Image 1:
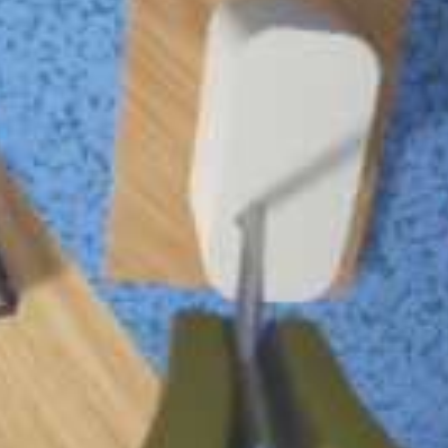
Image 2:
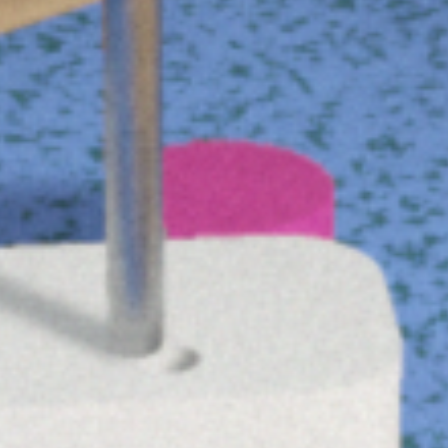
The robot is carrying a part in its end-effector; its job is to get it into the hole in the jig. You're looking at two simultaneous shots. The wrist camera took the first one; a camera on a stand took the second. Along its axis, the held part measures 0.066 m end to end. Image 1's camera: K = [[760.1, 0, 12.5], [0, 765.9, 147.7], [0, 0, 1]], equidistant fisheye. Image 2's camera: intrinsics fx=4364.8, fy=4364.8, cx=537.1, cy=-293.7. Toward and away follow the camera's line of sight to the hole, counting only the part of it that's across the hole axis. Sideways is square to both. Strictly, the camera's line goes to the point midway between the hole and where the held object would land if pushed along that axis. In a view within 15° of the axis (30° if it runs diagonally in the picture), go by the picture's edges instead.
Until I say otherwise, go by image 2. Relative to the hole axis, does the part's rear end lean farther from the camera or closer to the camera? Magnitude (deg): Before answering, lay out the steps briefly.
If it were straight, the part would be seen about 64° from end-on
It's seen about 52° from end-on
Its rear end leans 64 - 52 = 12° closer to the camera, so its tip points farther from the camera
Answer: 12 degrees closer
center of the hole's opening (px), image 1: [247, 220]
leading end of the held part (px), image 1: [254, 211]
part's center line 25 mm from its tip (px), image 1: [252, 259]
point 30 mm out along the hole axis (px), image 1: [269, 284]
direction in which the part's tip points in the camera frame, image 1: [0.31, -0.32, 0.90]
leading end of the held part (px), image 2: [136, 340]
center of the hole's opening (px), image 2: [169, 358]
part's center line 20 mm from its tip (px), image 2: [134, 172]
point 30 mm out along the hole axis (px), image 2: [169, 72]
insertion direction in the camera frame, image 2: [-0.02, 0.95, 0.31]
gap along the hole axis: 1.6 mm
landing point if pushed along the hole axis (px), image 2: [136, 355]
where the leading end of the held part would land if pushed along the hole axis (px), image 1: [253, 209]
